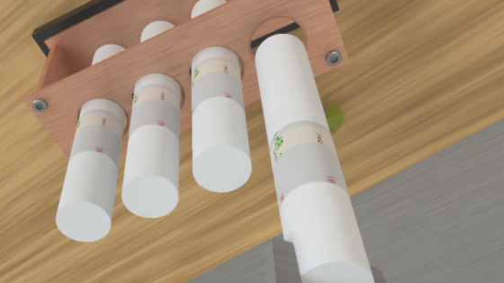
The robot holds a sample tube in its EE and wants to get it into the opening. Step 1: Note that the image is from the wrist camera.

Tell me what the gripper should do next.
It's lined up and straight, so guide it straight in.

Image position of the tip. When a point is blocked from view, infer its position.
(280, 56)

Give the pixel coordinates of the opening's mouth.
(278, 44)

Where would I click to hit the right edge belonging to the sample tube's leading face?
(303, 50)

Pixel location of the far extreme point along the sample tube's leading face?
(284, 76)

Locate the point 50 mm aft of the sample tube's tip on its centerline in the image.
(296, 127)

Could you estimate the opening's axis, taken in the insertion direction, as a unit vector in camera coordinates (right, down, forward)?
[0.00, -0.68, 0.73]

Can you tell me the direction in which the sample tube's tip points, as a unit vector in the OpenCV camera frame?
[0.00, -0.68, 0.73]

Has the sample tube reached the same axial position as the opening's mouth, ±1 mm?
No

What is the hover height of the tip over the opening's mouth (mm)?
10 mm

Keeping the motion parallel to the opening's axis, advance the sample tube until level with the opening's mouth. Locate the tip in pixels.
(277, 45)
